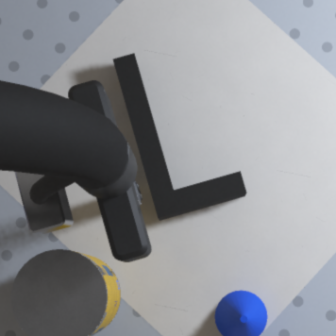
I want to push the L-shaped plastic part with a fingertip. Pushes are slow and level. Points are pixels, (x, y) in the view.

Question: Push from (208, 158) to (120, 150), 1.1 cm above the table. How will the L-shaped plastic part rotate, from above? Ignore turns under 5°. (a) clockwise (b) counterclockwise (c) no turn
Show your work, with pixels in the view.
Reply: In the view, it goes mostly left.
The center of mass is at (165, 154).
The push's line passes through the center of mass.
Pushing left, through the center of mass, slides it with almost no turn.
Answer: c
